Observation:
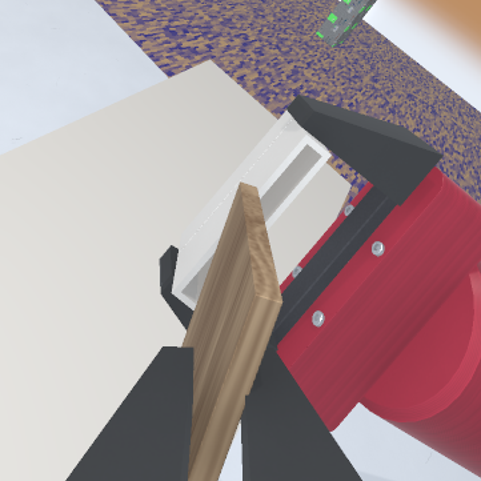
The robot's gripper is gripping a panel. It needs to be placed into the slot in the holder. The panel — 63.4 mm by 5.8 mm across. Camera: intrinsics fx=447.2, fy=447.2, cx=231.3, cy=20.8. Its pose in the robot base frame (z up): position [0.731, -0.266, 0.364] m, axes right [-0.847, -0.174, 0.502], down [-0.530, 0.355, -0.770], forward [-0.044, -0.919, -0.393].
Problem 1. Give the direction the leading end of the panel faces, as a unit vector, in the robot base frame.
[0.02, -0.93, -0.37]
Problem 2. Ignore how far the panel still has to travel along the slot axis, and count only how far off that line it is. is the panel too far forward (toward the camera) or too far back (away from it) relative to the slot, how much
too far back, 14.7 mm
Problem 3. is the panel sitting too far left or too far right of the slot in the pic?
too far left
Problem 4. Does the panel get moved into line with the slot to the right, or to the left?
right
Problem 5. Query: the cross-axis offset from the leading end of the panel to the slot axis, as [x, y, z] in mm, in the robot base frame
[-1.7, -7.1, 17.7]
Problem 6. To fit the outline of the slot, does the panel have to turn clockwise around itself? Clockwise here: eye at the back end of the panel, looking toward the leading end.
yes
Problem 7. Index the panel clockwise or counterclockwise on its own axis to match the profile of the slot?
clockwise
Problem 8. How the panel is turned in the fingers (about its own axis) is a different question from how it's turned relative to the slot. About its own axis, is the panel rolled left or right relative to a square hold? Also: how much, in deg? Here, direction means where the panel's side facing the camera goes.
18 degrees right
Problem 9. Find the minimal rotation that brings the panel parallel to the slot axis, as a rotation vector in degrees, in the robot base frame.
[0, 0, -1]
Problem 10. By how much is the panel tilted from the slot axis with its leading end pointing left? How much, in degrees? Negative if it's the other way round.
1
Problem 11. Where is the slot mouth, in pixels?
(251, 224)
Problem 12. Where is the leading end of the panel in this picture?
(215, 275)
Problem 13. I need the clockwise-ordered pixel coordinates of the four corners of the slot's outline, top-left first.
(307, 143), (322, 156), (196, 304), (180, 292)
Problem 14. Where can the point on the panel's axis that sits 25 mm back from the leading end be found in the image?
(216, 334)
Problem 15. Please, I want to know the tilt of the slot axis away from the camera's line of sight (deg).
27
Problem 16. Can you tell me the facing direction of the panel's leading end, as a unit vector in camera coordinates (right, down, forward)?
[-0.04, -0.05, 1.00]
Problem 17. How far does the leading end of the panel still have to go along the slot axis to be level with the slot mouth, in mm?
2.8 mm
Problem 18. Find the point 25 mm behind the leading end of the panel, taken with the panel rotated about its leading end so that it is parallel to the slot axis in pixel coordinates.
(215, 333)
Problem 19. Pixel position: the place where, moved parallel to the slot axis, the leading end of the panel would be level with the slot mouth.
(216, 270)
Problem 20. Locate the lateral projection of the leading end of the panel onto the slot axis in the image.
(251, 228)
